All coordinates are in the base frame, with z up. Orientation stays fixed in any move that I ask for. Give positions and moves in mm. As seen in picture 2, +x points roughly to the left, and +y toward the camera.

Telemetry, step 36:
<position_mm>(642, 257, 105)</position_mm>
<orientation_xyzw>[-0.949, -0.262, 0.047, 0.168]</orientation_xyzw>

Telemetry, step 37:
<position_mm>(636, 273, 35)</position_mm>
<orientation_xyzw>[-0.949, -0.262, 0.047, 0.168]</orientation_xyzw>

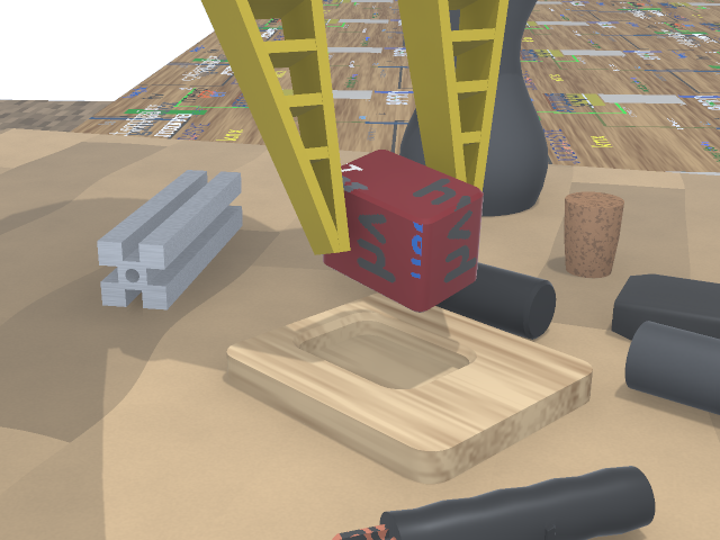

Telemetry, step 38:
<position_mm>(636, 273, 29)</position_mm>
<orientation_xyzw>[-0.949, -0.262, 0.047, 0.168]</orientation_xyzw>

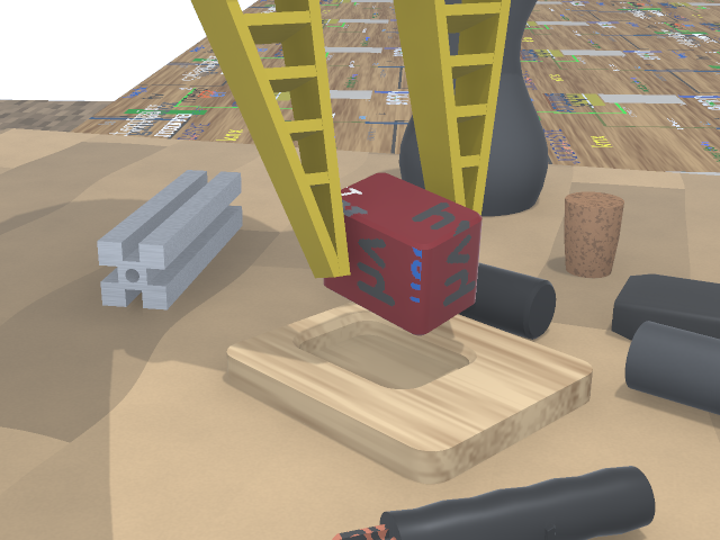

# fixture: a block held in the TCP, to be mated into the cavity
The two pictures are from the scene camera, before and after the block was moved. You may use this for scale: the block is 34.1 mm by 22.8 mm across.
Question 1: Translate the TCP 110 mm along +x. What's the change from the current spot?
(110, 0, 0)
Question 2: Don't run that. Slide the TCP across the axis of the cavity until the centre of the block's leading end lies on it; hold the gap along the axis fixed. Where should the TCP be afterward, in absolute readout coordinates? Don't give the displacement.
(639, 277, 29)
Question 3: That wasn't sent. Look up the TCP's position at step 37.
(636, 273, 35)
